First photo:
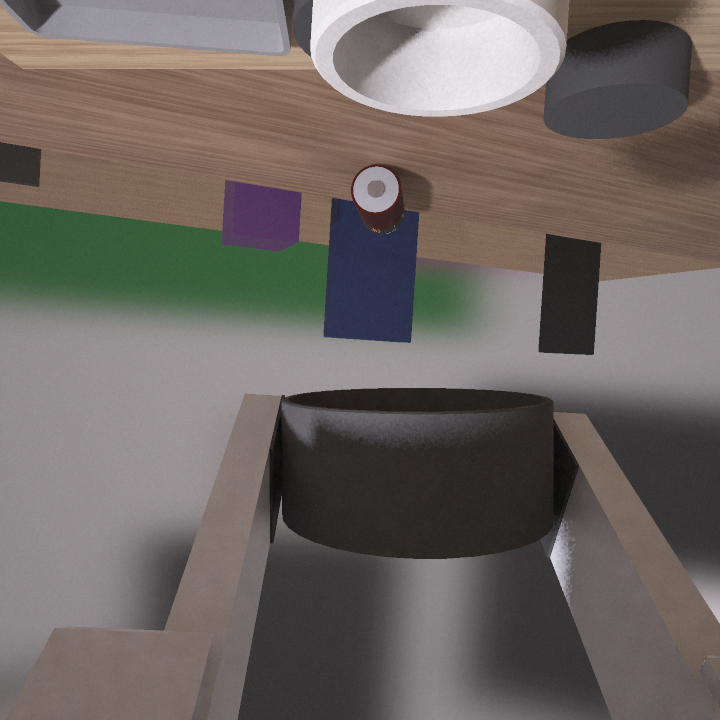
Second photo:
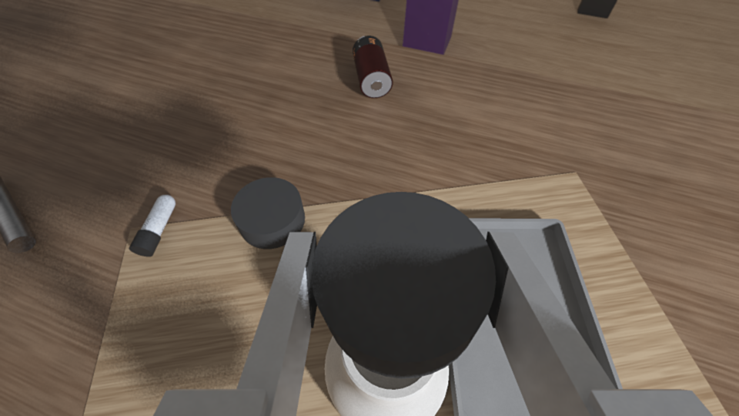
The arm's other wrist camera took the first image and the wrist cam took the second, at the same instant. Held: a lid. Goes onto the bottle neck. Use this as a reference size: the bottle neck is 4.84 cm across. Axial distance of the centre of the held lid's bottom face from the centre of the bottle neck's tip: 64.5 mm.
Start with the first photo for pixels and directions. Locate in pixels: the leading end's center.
[414, 397]

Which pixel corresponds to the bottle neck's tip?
[434, 67]

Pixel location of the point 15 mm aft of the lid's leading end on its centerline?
[414, 473]

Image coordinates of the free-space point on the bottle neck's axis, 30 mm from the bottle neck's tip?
[424, 221]

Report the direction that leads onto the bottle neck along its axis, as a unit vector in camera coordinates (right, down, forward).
[0.06, -1.00, -0.01]

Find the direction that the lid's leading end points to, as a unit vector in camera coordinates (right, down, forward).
[-0.01, -1.00, -0.01]

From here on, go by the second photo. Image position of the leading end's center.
[400, 293]

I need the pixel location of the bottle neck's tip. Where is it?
[390, 343]

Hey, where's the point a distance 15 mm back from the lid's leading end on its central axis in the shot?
[401, 275]

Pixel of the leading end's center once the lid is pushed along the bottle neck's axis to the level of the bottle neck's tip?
[390, 343]

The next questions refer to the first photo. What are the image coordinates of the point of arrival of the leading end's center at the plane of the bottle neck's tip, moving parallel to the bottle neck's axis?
[435, 66]

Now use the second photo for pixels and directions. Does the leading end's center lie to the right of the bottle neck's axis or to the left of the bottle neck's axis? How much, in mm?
0 mm

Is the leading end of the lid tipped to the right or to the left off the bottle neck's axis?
right

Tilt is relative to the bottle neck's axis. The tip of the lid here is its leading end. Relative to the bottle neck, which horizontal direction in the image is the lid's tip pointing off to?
Right
